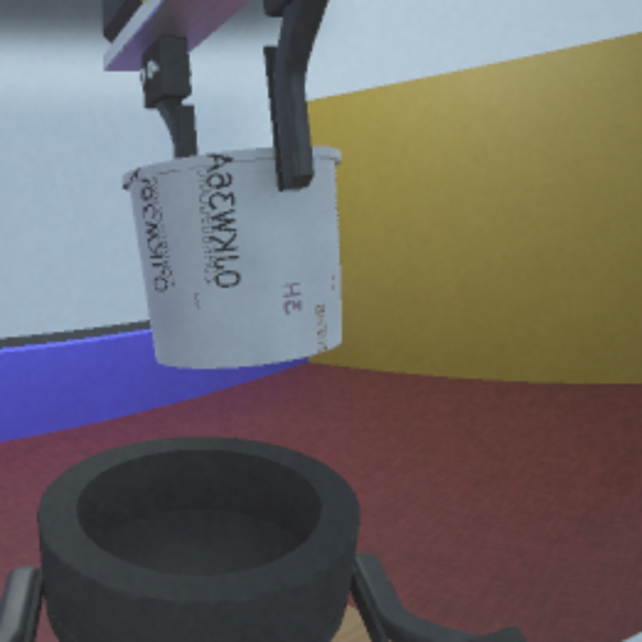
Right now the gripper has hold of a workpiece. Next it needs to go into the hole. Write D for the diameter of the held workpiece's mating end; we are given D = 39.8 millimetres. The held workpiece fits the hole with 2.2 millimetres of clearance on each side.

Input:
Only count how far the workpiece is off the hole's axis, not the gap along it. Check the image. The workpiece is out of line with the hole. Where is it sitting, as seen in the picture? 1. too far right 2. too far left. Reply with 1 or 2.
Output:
1
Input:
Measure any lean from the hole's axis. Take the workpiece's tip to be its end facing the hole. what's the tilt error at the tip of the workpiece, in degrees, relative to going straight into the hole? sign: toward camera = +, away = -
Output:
+10°
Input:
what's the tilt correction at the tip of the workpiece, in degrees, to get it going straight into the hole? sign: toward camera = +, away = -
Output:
-10°
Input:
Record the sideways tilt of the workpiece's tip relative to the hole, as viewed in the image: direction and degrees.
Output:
Right, 6°
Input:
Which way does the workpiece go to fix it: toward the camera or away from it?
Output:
Toward the camera, 28 mm.
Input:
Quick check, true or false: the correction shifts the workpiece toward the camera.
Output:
True
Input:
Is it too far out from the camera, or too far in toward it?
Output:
Too far out from the camera, 28 mm.
